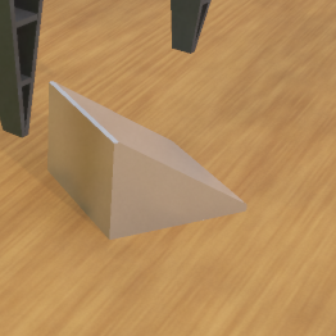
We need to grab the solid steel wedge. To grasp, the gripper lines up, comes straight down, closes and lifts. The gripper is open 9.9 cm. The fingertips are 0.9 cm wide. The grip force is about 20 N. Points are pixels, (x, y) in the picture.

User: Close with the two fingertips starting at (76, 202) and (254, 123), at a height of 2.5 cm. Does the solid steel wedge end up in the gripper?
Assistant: No.
